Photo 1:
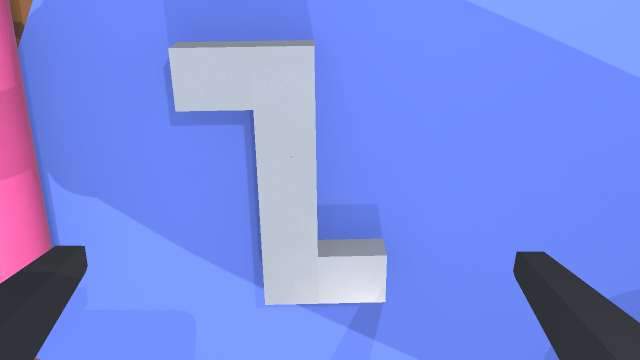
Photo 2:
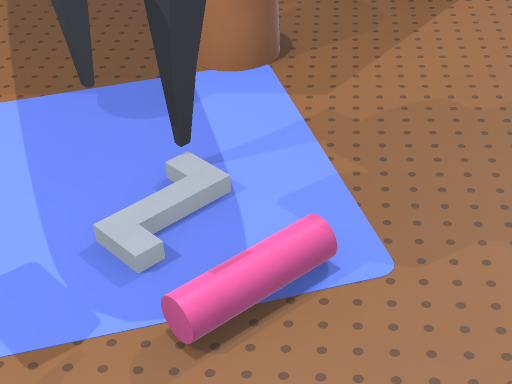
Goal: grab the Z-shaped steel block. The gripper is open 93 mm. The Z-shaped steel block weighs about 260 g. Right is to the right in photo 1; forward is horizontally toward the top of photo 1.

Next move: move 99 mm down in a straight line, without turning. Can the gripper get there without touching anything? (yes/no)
no
